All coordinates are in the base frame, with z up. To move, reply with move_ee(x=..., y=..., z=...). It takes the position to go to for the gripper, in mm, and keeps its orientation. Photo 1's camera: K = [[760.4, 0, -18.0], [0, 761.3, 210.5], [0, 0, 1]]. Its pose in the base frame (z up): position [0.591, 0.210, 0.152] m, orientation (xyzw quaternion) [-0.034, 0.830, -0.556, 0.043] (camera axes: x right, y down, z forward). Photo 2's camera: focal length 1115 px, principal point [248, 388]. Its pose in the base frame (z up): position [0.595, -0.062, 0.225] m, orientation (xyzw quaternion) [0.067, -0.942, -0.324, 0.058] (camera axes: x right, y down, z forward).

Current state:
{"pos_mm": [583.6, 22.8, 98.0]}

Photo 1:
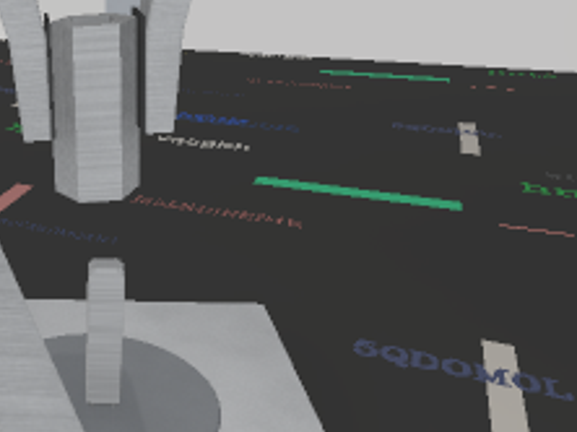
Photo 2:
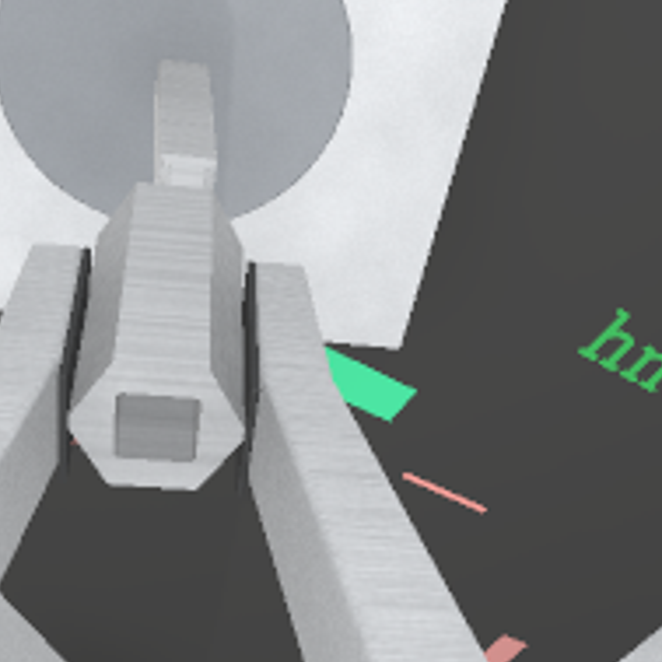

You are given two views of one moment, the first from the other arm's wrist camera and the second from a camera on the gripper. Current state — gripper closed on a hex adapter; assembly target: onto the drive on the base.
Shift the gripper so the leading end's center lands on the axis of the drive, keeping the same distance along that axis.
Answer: move_ee(x=580.7, y=24.7, z=98.0)
